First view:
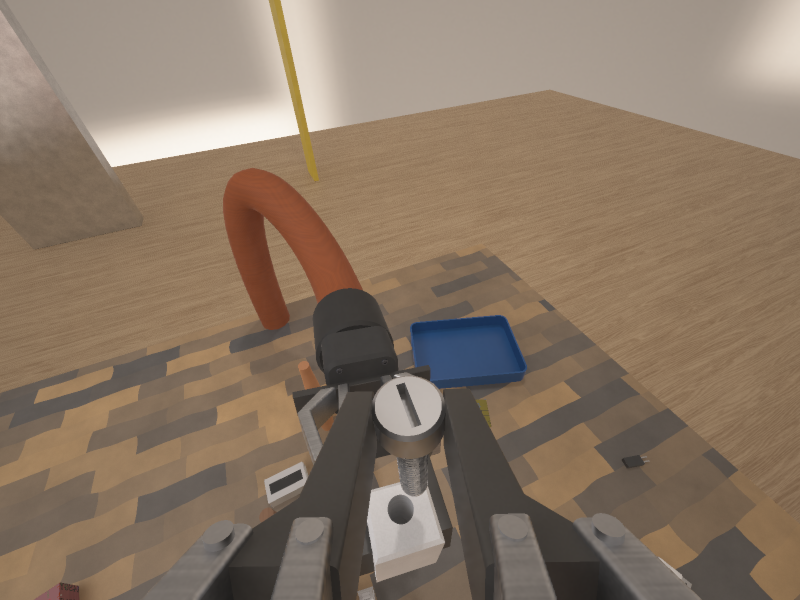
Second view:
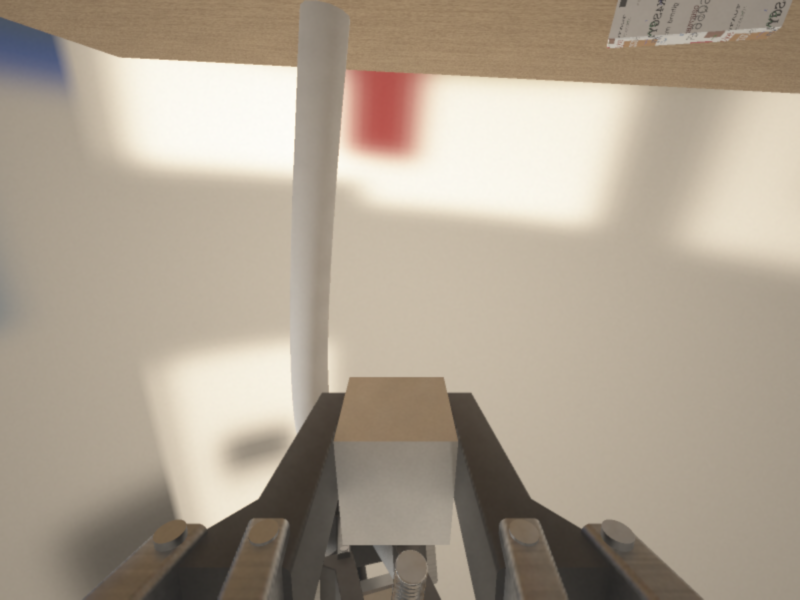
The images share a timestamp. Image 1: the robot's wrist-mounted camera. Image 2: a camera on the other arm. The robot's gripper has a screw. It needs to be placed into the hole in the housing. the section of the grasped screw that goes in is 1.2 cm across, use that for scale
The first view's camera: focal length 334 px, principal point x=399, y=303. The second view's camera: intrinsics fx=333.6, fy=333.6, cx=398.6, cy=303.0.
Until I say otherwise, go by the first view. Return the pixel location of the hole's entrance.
x=400, y=509
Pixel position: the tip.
x=414, y=481
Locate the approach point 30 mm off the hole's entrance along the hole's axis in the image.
x=403, y=484
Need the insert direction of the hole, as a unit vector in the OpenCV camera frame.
[-0.03, 0.75, 0.67]
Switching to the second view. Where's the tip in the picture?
x=411, y=565
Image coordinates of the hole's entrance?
x=396, y=510
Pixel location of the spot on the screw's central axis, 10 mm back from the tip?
x=408, y=584
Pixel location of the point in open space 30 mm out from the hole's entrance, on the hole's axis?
x=396, y=569
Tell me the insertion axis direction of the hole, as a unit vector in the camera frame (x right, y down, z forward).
[0.00, -0.93, -0.36]
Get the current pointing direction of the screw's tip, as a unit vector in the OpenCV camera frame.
[0.09, -0.94, -0.32]
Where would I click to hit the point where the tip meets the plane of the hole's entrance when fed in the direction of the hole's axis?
x=412, y=514
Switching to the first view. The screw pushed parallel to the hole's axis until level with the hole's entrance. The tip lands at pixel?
x=410, y=503
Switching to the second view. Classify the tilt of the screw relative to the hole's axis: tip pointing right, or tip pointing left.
Right
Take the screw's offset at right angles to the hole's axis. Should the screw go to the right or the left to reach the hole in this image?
The left
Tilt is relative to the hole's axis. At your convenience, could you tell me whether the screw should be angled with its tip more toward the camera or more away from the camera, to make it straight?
Toward
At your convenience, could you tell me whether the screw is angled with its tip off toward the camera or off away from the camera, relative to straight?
Away
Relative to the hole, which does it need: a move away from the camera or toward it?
away
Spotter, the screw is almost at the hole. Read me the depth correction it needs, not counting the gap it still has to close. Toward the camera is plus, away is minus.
-1.0 mm
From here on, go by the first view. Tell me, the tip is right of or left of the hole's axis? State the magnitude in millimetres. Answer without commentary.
4.4 mm right
